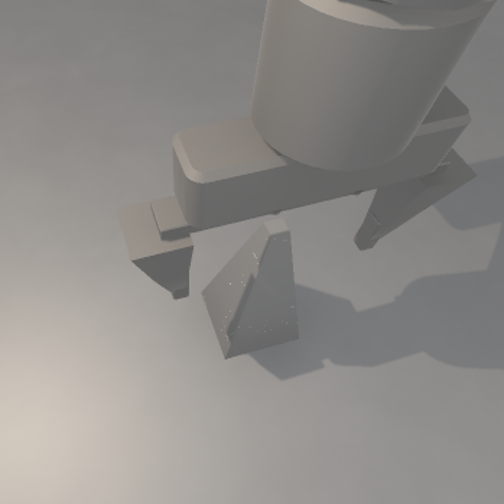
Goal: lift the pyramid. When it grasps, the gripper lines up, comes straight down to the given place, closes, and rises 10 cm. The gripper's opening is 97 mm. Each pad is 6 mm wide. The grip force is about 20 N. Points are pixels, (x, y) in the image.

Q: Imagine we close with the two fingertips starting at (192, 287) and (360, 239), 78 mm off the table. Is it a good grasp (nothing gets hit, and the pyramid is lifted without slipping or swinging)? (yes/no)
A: yes
